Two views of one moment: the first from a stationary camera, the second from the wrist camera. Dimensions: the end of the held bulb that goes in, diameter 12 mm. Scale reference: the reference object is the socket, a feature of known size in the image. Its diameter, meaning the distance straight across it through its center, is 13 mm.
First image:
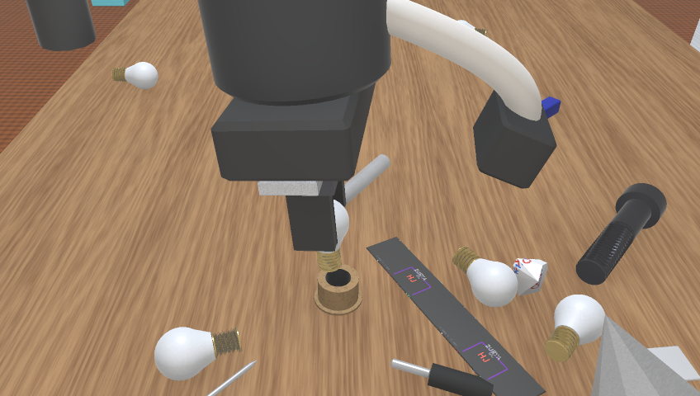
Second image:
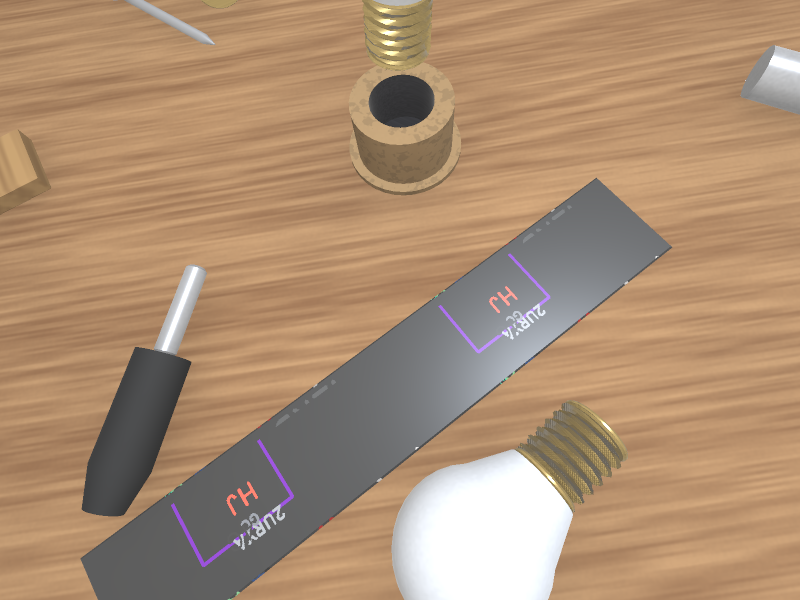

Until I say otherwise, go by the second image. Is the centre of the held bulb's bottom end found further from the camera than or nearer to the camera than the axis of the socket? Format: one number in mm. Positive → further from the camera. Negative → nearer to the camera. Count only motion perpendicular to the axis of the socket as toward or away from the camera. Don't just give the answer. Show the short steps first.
The second image: leading end at x=397, y=50, socket at x=401, y=100
The first image: leading end at x=329, y=265, socket at x=338, y=277
Let g be the gap along the axis, d the offset away from the second image's camera, and s the offset to the right in the second image
s ≈ 0.1 mm
In the second image it looks 8.5 mm out along the axis: 0.68 g + 0.73 d = 8.5
In the first image it looks -4.1 mm across the axis (right is positive): -1.0 d + 0.09 s = -4.1
Solving: g = 8.1 mm, d = 4.1 mm
So: 4.1
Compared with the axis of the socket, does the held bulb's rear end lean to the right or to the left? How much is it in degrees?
right, 4°
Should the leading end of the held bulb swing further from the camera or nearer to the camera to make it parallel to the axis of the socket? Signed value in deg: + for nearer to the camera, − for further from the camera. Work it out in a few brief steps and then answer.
If it were straight, the held bulb would be seen about 48° from end-on
It's seen about 53° from end-on
Its rear end leans 53 - 48 = 5° further from the camera, so its leading end points nearer to the camera
So: -5
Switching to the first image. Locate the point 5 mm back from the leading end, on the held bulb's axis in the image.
x=329, y=257
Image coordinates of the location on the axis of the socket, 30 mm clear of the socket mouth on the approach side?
x=338, y=231
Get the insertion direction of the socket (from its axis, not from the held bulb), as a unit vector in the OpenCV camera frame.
[-0.01, 0.81, 0.59]
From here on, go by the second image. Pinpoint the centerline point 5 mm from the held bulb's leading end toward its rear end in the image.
x=397, y=23
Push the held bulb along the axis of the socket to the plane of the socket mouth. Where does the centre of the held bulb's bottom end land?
x=400, y=84
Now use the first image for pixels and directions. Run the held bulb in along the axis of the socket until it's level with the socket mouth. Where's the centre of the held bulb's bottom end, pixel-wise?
x=330, y=276
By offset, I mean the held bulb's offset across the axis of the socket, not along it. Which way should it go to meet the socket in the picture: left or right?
Right
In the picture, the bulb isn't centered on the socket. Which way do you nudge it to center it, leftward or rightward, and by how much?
Rightward, 4.1 mm
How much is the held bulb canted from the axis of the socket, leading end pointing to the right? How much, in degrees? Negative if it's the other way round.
5
